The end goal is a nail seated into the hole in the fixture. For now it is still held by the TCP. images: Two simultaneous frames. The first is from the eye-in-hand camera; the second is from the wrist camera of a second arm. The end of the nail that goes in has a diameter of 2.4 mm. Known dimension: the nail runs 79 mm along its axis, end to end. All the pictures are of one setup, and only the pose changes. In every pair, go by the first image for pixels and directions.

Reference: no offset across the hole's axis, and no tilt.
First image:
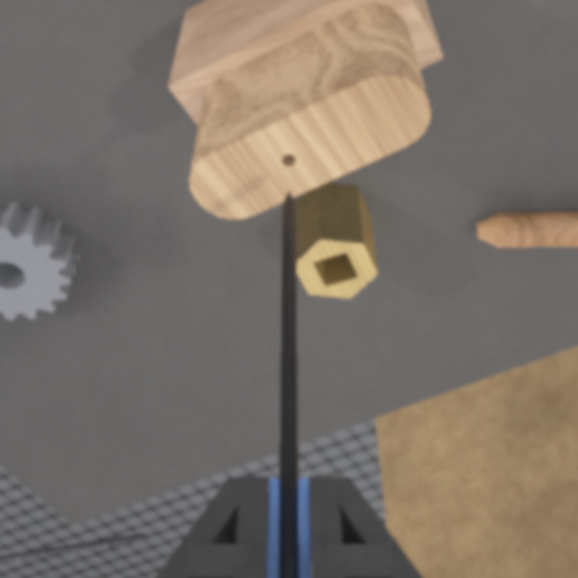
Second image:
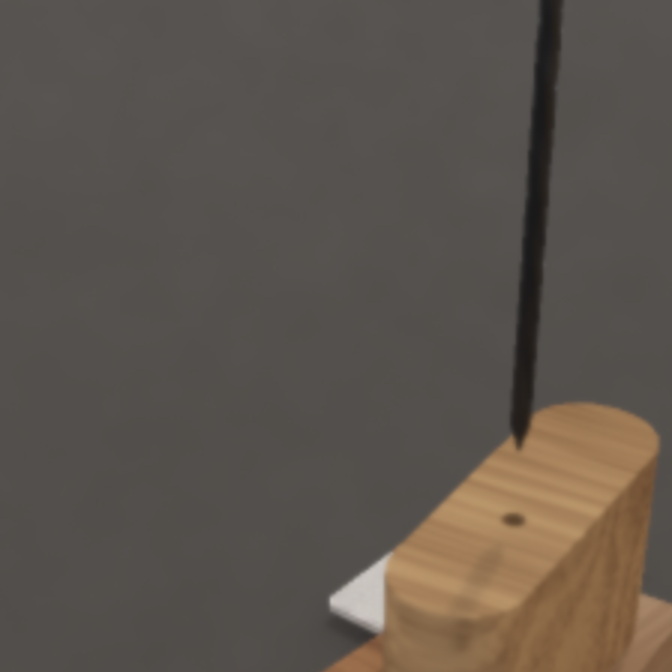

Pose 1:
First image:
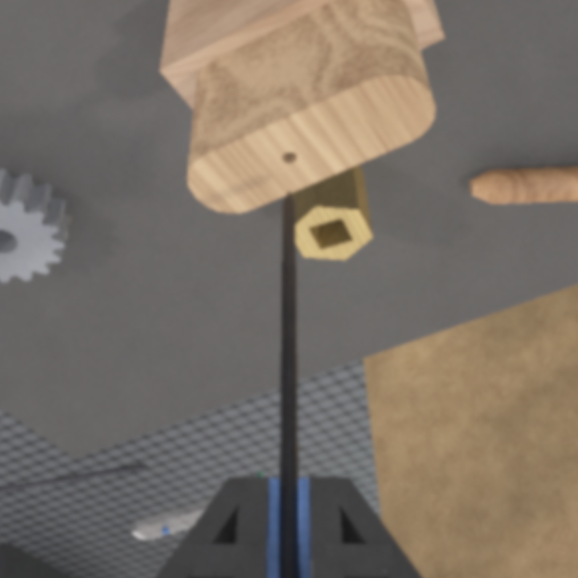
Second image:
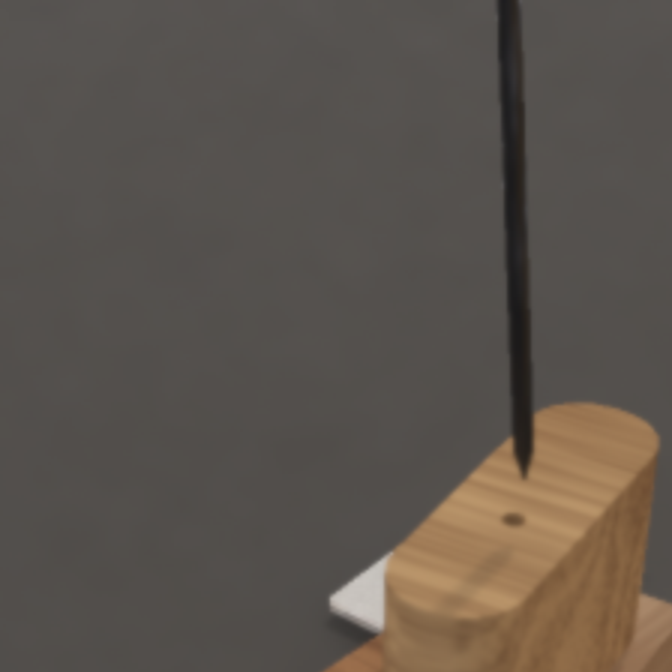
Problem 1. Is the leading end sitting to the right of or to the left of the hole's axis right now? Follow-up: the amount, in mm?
left, 0.4 mm
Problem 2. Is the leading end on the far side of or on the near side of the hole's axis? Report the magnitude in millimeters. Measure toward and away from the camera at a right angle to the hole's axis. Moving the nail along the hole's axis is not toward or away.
far side, 2.0 mm
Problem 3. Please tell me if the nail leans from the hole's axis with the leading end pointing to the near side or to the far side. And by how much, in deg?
far side, 7 degrees
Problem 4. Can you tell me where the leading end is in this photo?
[288, 191]
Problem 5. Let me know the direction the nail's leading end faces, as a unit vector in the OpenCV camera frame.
[0.00, -0.52, 0.85]

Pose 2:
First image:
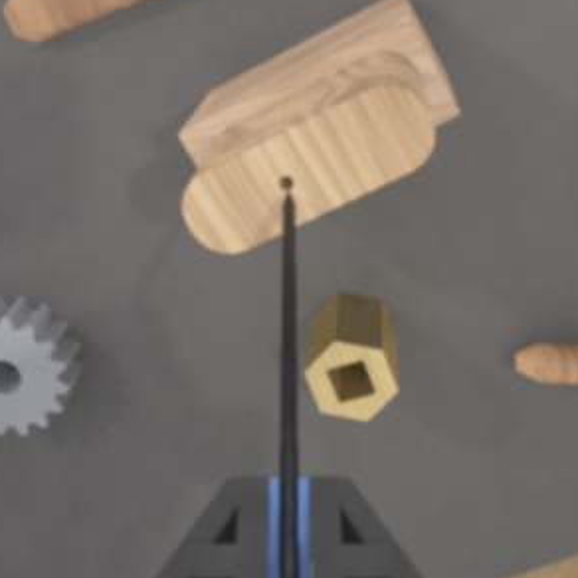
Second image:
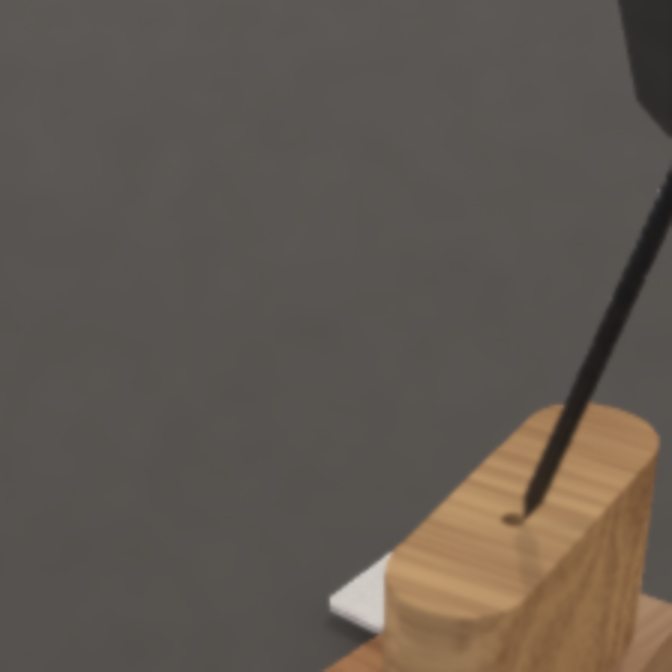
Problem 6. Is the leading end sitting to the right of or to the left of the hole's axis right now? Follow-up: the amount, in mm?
right, 0.8 mm
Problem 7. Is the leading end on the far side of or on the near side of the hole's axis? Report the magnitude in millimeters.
far side, 1.2 mm
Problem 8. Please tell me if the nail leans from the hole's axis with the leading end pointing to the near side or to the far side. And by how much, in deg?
near side, 15 degrees
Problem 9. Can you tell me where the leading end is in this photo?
[288, 191]
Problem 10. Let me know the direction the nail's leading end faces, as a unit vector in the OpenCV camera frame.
[0.00, -0.52, 0.85]
